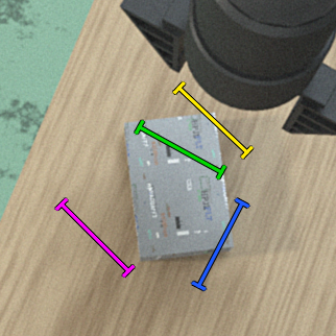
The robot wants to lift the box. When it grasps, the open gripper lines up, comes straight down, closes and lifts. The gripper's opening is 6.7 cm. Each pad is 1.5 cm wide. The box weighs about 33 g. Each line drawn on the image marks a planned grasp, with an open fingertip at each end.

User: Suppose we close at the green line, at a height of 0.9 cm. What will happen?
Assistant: A finger hits the box on the way in.
